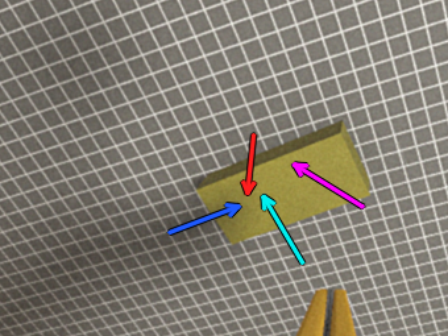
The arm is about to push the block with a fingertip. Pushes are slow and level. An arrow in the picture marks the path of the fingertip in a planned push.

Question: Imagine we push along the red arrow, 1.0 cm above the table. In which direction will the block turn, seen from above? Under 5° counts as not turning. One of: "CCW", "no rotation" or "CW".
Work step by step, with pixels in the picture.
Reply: The push goes from (253, 134) to (247, 193).
In the picture, it goes mostly down.
The center of mass is at (285, 184).
The push's line passes left of the center of mass.
Pushing down, left of the center of mass, turns it counterclockwise.
Answer: CCW
